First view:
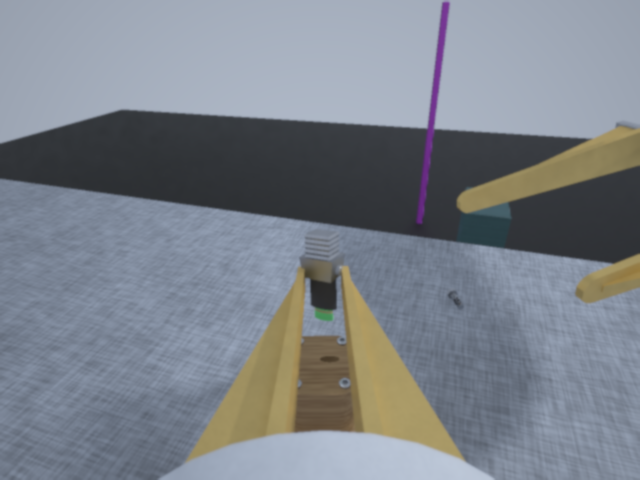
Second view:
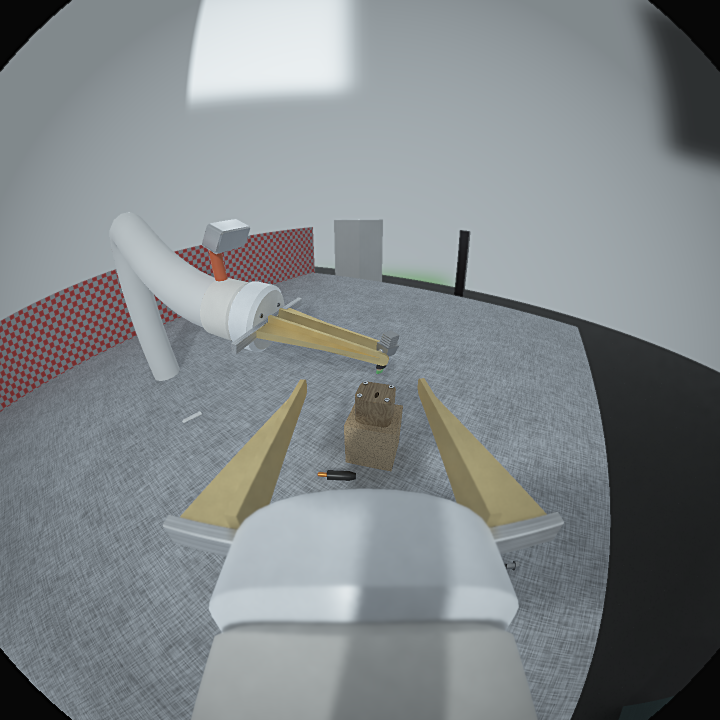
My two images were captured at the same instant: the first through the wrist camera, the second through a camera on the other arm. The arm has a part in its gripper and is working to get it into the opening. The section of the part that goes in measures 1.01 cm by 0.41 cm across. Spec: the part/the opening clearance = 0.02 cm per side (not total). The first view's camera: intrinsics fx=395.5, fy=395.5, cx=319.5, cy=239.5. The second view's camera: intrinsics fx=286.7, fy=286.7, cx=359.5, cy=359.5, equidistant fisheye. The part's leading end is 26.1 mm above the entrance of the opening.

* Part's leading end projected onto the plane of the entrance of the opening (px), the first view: (324, 357)
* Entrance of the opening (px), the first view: (329, 359)
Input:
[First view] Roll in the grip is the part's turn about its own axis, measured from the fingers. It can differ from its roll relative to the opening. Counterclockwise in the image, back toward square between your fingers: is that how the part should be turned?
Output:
Yes
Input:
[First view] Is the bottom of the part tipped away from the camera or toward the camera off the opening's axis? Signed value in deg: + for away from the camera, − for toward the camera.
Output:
-13
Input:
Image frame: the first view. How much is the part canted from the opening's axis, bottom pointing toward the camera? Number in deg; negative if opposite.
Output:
13
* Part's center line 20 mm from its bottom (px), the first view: (323, 280)
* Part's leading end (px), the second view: (379, 372)
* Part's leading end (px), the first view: (323, 318)
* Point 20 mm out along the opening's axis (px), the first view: (329, 329)
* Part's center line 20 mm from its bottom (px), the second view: (384, 355)
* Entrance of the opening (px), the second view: (376, 394)
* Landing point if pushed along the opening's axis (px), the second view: (378, 393)
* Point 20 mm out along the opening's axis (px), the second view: (377, 378)
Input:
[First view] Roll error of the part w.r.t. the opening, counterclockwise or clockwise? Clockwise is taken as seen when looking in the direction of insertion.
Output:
Clockwise
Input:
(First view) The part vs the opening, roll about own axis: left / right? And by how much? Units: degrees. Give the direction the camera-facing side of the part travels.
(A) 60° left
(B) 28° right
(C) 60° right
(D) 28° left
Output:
D
